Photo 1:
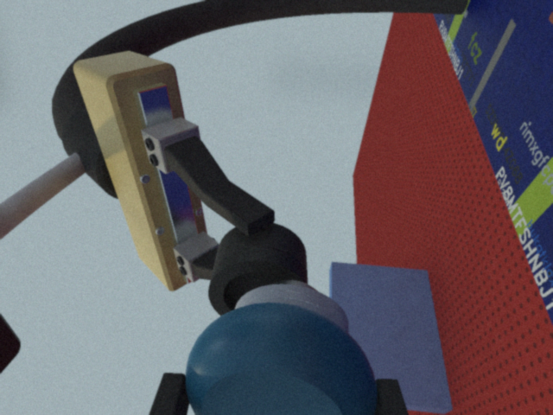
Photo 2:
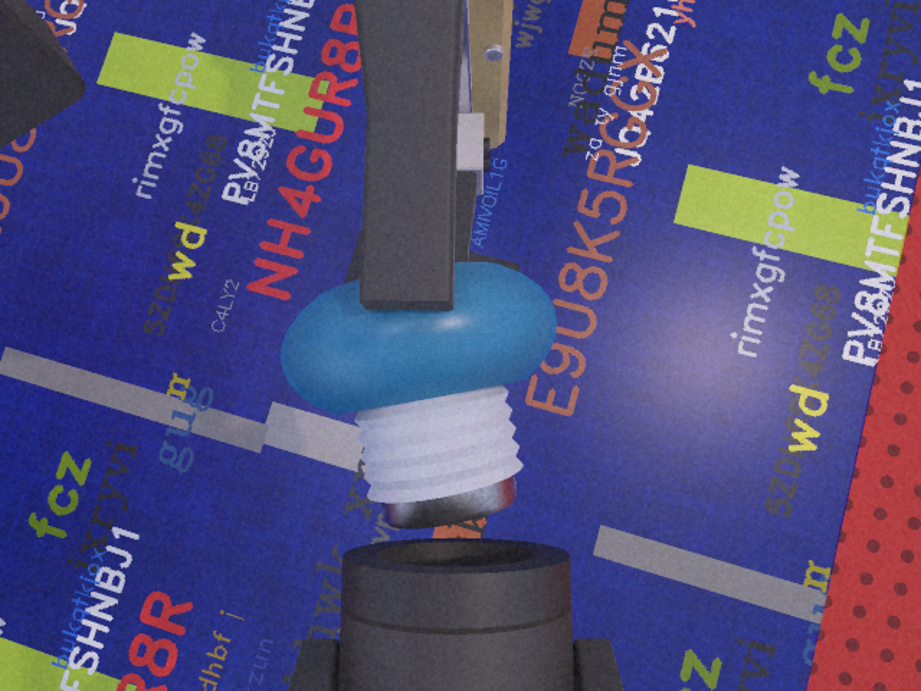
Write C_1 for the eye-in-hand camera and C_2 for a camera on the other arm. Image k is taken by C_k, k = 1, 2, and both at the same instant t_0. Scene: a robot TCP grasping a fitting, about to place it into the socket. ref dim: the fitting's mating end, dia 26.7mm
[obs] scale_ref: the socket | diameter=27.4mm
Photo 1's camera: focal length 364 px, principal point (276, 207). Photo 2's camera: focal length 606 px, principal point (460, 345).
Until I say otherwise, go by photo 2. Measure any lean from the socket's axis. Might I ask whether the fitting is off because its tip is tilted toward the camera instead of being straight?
No
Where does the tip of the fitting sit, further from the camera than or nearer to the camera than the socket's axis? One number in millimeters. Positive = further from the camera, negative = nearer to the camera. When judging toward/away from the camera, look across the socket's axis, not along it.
13
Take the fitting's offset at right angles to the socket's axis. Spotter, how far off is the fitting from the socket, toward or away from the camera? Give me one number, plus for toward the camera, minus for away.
-13 mm
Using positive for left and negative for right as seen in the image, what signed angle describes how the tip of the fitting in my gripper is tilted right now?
-10°
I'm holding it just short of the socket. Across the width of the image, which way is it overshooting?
To the left.
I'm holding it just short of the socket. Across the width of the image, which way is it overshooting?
To the left.
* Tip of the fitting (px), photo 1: (292, 308)
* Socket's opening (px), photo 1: (258, 297)
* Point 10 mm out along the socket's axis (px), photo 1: (256, 319)
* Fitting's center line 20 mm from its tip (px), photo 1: (285, 350)
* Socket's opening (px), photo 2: (456, 552)
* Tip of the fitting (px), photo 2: (451, 509)
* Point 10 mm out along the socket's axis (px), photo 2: (456, 493)
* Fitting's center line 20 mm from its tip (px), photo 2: (433, 408)
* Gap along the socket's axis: 6 mm
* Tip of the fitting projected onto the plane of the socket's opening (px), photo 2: (451, 542)
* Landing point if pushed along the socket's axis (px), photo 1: (292, 295)
